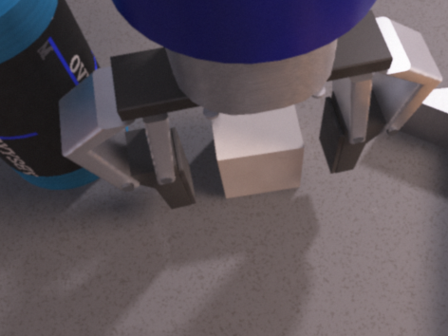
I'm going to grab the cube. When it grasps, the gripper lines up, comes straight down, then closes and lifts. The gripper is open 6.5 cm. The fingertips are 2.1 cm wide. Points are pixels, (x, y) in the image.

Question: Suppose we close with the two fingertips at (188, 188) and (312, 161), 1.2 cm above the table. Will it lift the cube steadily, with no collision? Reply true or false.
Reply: true
